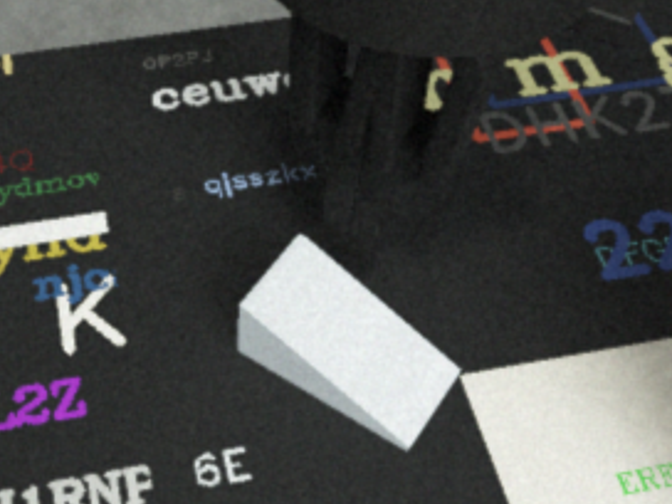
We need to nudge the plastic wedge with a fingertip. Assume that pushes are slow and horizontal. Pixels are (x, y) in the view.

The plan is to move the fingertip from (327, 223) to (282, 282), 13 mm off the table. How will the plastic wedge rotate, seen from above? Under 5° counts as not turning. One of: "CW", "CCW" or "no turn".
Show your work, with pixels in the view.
In the view, it goes mostly down.
The center of mass is at (328, 335). Projected to the push's height, it's at (329, 328).
The push's line passes left of the center of mass.
Pushing down, left of the center of mass, turns it counterclockwise.
Answer: CCW
